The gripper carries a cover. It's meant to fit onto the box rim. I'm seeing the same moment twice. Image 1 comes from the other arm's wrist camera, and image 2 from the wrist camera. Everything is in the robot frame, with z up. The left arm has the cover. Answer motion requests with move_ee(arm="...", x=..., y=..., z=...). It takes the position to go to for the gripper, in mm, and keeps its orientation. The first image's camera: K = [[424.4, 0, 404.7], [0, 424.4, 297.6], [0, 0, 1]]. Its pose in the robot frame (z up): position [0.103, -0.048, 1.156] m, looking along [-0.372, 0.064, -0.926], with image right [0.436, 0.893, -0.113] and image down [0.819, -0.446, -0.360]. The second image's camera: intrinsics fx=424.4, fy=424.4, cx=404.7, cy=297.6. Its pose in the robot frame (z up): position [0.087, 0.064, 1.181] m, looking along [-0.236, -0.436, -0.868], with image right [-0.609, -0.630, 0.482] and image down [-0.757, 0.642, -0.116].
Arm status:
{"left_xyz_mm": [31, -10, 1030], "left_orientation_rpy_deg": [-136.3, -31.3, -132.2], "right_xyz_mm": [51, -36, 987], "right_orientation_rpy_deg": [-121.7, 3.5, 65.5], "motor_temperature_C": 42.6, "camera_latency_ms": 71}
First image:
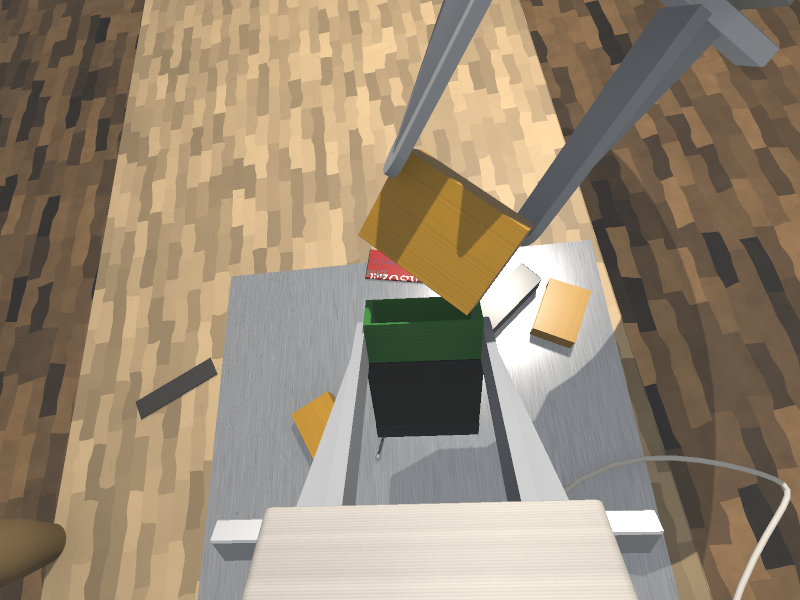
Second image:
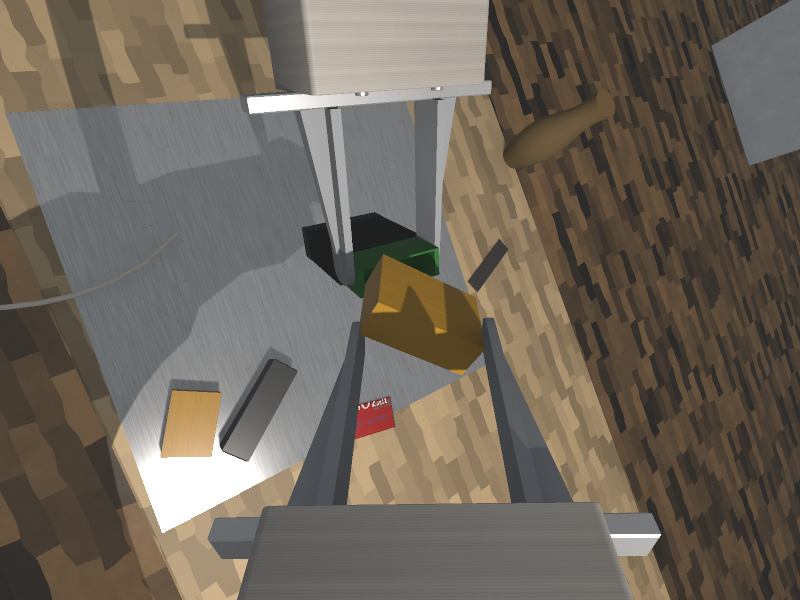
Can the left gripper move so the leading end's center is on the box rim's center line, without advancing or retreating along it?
move_ee(arm="left", x=33, y=-11, z=1031)
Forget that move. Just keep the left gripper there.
move_ee(arm="left", x=31, y=-10, z=1030)
